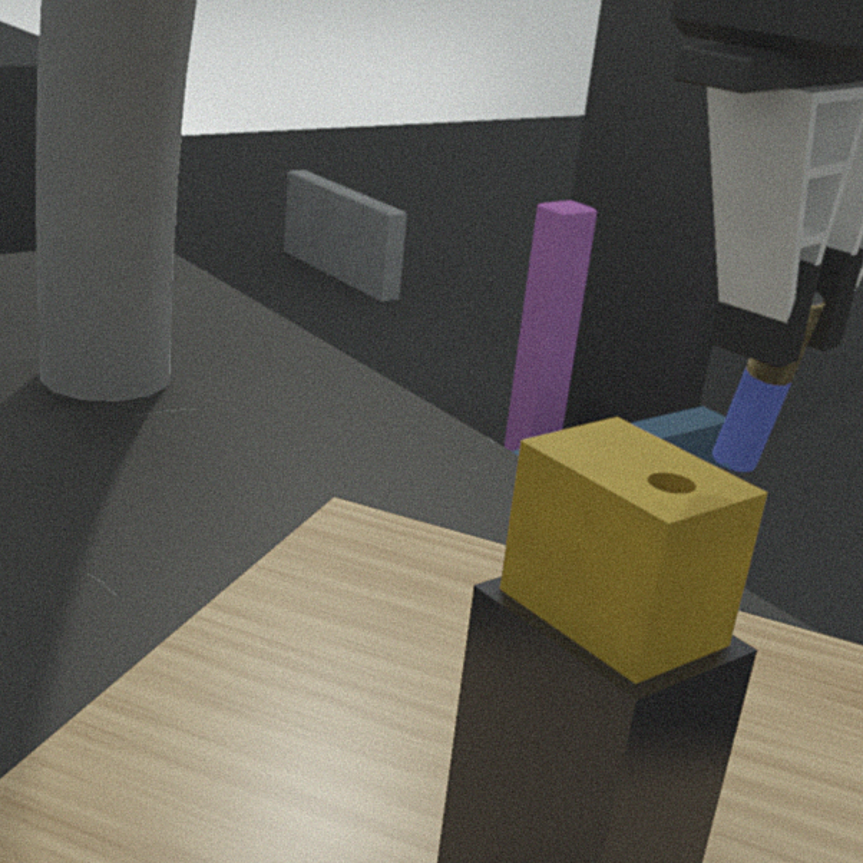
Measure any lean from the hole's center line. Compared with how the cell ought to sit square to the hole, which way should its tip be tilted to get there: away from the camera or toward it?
Toward it

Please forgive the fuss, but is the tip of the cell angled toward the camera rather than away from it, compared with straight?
No

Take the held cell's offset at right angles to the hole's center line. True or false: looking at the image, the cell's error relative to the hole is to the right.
True

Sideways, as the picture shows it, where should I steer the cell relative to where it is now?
Further left

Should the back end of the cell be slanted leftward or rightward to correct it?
It should be slanted leftward.

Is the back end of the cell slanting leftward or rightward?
It slants rightward.
